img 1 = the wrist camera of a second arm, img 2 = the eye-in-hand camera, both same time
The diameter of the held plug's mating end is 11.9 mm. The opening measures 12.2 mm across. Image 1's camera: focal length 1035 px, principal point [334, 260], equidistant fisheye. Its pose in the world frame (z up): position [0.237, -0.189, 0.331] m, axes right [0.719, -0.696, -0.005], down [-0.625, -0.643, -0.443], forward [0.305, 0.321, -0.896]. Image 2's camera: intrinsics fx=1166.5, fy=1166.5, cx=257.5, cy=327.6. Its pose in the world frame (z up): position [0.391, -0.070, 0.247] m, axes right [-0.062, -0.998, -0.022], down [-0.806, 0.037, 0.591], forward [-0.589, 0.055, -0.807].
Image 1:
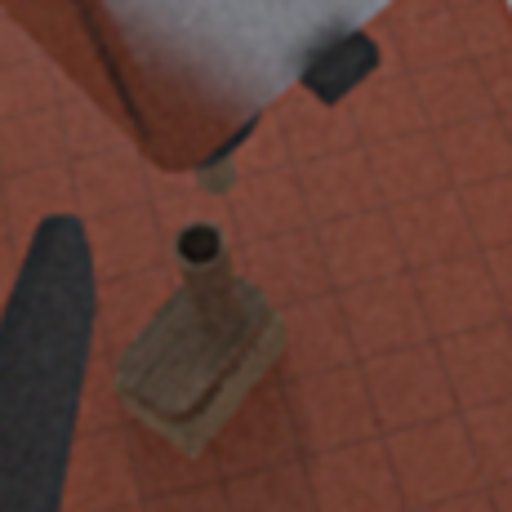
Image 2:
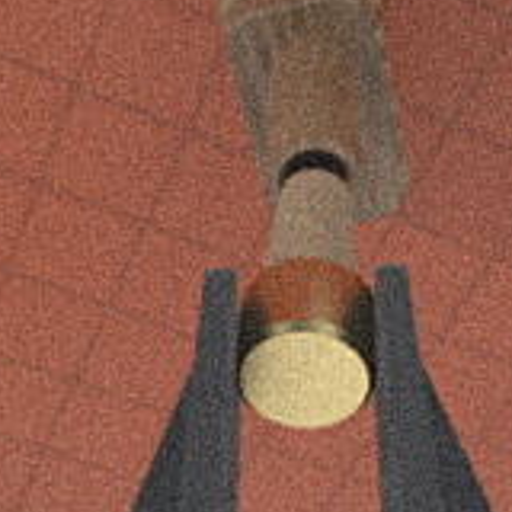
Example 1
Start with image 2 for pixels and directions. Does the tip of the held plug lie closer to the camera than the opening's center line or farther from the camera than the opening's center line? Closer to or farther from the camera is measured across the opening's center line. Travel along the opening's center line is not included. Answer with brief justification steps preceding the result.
Image 2: tip at [315, 200], opening at [315, 182]
Image 1: tip at [218, 178], opening at [199, 244]
Let g be the gap along the axis, d the offset away from image 2's camera, and s the offset to the right in image 2
s ≈ -0.1 mm
In image 2 it looks 2.4 mm out along the axis: 0.49 g + 0.87 d = 2.4
In image 1 it looks 15.0 mm out along the axis: 0.47 g - 0.4 d - 0.78 s = 15.0
Solving: g = 23.0 mm, d = -10.2 mm
So: closer
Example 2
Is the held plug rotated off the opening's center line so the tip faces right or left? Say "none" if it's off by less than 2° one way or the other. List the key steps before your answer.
Tip at [315, 200]
30 mm back along its center line: [306, 339]
If it were straight, that would be at [319, 327]
The difference has a component of 13.3 px left
At about 8.41 px/mm, that's 13.3 / 8.41 = 1.6 mm
Its back end leans asin(1.6 / 30) = 3° that way, so its tip points right
So: right
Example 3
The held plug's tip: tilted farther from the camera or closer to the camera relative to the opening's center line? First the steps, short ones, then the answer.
Tip at [315, 200]
30 mm back along its center line: [306, 339]
If it were straight, that would be at [319, 327]
The difference has a component of 11.5 px farther from the camera
At about 6.75 px/mm, that's 11.5 / 6.75 = 1.7 mm
Its back end leans asin(1.7 / 30) = 3° that way, so its tip points closer to the camera
So: closer
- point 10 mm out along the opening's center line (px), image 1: [194, 227]
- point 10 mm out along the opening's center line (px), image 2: [316, 214]
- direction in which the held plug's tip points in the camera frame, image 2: [0.07, -0.64, 0.77]
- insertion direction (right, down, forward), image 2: [0.02, -0.59, 0.81]
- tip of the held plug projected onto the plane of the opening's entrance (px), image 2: [312, 125]
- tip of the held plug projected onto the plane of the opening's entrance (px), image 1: [226, 221]
